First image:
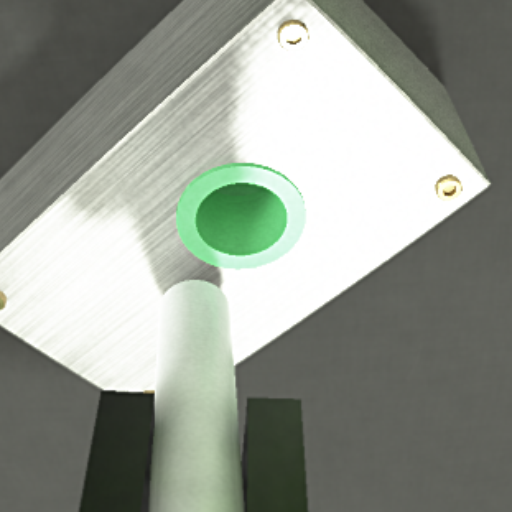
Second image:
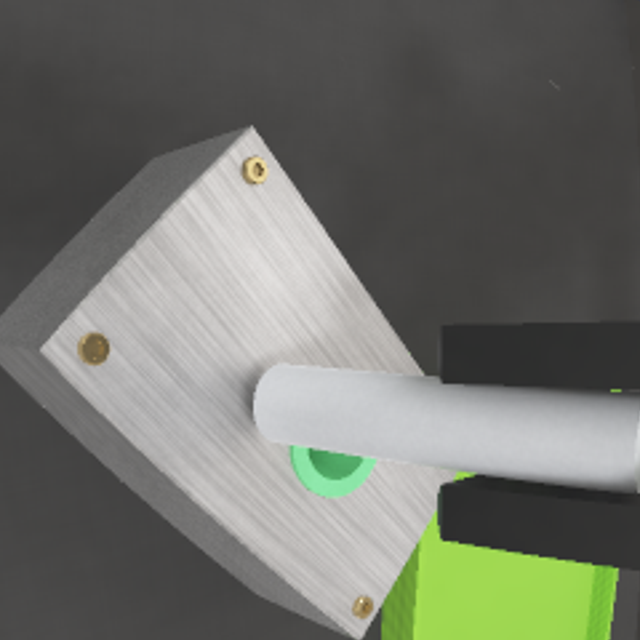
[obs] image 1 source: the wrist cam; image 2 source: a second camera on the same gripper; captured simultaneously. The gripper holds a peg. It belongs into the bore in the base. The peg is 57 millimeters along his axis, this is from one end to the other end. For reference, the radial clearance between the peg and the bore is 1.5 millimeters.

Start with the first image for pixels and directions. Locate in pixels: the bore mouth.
(241, 220)

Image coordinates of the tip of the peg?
(194, 310)

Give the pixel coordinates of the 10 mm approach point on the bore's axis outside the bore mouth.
(243, 259)

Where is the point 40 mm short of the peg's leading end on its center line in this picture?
(196, 469)

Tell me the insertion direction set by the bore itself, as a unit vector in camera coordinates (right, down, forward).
[0.01, -0.59, 0.81]

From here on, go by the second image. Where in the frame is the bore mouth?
(339, 437)

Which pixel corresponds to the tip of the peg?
(280, 403)

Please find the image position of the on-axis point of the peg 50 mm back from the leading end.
(593, 439)

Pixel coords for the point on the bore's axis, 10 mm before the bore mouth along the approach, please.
(380, 445)

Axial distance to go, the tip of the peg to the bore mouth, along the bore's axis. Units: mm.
4 mm

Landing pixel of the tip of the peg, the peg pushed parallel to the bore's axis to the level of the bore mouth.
(264, 400)

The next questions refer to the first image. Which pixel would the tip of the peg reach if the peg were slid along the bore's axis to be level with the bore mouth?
(194, 294)

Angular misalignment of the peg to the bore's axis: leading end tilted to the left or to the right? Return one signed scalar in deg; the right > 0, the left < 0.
-1.1

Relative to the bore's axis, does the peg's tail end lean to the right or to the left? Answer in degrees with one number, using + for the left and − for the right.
-1.1

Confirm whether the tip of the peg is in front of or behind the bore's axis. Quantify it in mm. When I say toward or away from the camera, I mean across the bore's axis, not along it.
Behind, 16 mm

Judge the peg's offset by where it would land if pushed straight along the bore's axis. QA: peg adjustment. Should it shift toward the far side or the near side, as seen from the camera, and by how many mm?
Near side, 16 mm

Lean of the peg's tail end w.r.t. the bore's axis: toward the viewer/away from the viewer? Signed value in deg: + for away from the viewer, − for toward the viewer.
-10.6

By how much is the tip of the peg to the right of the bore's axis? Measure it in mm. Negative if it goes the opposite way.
-8

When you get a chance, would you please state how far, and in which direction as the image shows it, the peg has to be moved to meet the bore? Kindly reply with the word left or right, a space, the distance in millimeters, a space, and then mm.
right 8 mm

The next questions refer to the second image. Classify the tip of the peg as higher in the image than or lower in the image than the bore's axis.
Higher

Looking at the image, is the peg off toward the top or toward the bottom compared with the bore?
It's off toward the top of the image.
